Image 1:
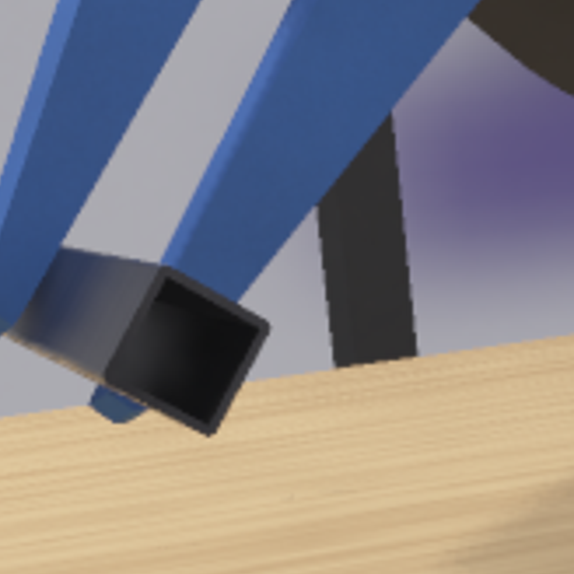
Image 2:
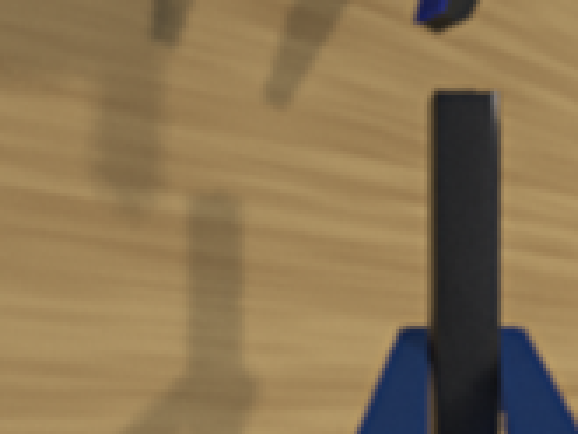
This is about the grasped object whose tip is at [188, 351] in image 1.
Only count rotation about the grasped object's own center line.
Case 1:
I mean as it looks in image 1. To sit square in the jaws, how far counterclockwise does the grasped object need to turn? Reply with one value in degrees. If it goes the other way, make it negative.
-7
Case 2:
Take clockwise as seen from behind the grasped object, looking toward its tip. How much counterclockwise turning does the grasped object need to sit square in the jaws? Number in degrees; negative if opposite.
7
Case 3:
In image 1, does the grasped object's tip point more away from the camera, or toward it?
Toward
